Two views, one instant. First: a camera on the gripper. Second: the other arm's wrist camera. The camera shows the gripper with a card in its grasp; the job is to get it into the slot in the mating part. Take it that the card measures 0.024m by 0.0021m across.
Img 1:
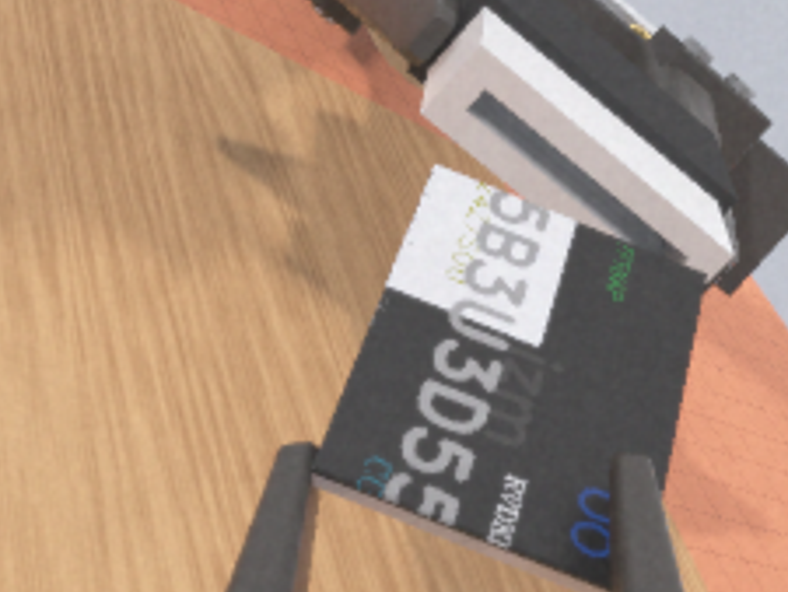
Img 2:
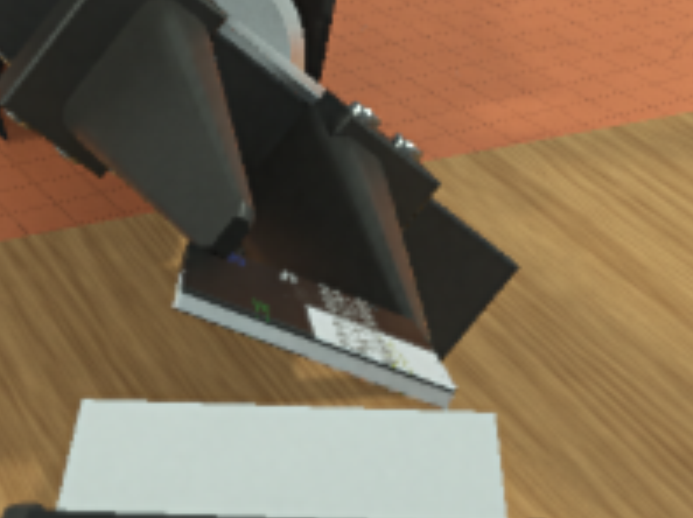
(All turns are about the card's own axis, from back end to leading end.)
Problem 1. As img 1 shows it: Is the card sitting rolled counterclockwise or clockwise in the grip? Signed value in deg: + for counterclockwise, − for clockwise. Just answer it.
-17
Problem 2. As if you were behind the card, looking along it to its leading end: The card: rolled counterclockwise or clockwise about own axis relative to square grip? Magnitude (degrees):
17° clockwise
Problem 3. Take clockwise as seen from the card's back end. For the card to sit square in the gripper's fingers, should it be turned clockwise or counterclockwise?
Counterclockwise
